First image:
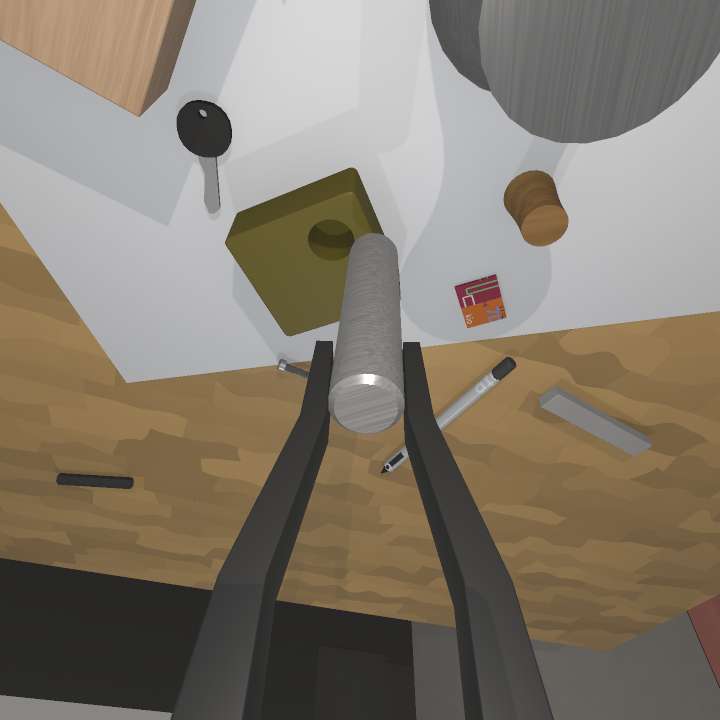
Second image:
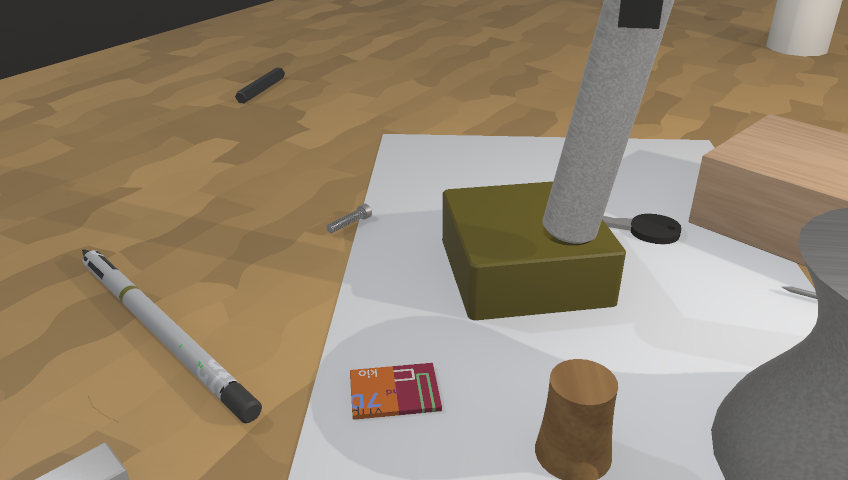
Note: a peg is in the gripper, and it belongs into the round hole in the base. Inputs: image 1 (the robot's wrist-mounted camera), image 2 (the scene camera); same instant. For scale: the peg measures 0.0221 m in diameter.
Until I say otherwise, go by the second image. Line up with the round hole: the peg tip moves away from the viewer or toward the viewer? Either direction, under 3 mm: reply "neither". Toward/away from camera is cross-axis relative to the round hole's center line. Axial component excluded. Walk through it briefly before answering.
The second image: leading end at [568, 231], round hole at [568, 232]
The first image: leading end at [373, 254], round hole at [331, 240]
Let g be the gap along the axis, d the offset away from the second image's camera, and s the offset to the right in the second image
s ≈ -0.2 mm
In the second image it looks 0.4 mm out along the axis: 0.87 g + 0.5 d = 0.4
In the first image it looks 20.3 mm across the axis (right is positive): -0.99 d - 0.15 s = 20.3
Solving: g = 12.2 mm, d = -20.5 mm
Final answer: Away

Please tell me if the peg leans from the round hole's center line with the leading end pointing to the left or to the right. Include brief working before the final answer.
Leading end at [568, 231]
50 mm back along its center line: [603, 115]
If it were straight, that would be at [582, 112]
The difference has a component of 21.6 px to the right
At about 2.81 px/mm, that's 21.6 / 2.81 = 7.7 mm
Its rear end leans asin(7.7 / 50) = 9° that way, so its leading end points to the left
Final answer: Left
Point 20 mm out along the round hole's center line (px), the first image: [328, 263]
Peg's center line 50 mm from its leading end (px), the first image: [371, 306]
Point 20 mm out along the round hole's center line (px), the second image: [573, 191]
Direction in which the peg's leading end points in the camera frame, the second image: [-0.15, 0.84, 0.53]
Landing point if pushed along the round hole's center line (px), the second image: [565, 257]
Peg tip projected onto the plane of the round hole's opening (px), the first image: [373, 241]

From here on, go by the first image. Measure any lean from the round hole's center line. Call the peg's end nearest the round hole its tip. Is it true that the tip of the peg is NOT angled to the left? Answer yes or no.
yes

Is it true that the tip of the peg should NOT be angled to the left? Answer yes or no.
no
